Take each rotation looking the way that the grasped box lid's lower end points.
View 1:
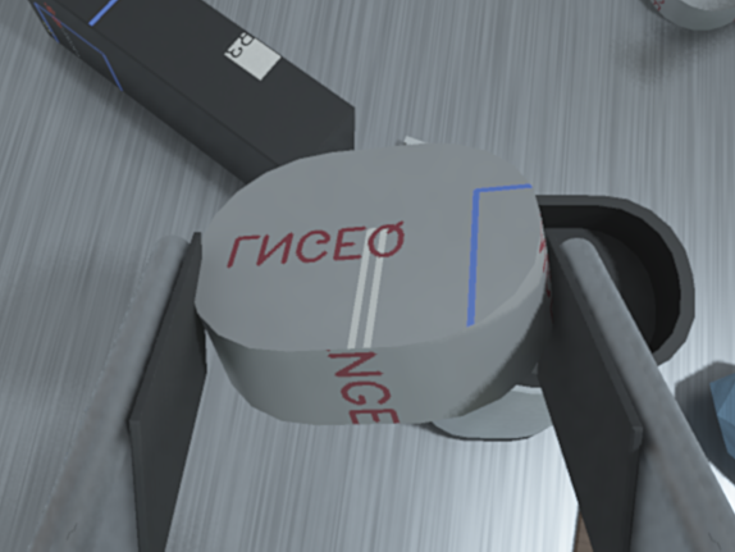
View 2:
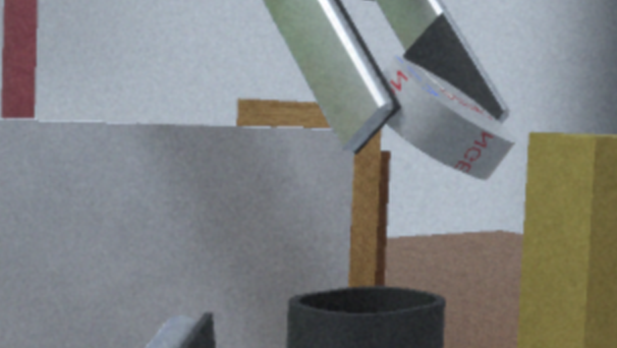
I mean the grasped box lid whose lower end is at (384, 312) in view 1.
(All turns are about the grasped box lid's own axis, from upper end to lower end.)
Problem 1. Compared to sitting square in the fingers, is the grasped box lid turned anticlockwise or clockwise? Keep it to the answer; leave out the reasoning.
clockwise
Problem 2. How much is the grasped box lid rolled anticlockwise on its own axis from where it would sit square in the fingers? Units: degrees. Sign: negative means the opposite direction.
-7.7
